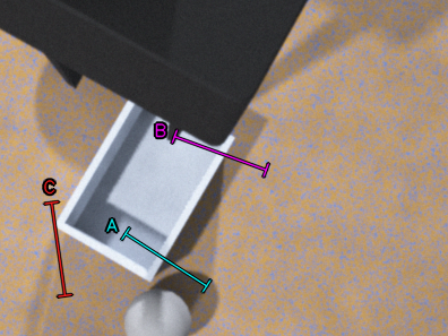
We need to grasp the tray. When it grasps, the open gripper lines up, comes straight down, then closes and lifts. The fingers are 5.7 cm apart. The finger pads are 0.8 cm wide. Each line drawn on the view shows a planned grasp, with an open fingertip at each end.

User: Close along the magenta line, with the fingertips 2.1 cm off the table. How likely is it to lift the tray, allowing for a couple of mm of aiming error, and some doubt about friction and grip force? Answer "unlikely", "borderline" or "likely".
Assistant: likely
